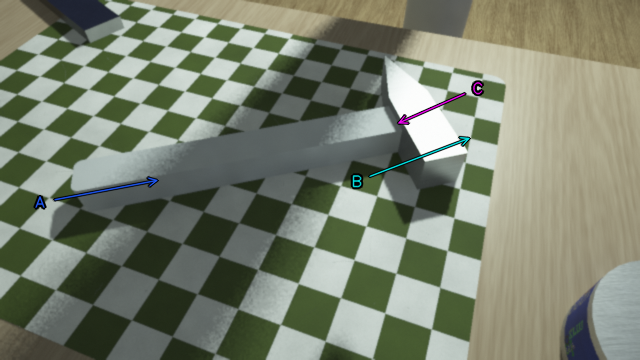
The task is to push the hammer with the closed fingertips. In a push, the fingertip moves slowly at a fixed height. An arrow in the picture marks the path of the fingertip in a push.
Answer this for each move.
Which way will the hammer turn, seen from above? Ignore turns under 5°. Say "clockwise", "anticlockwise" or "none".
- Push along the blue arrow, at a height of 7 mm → none
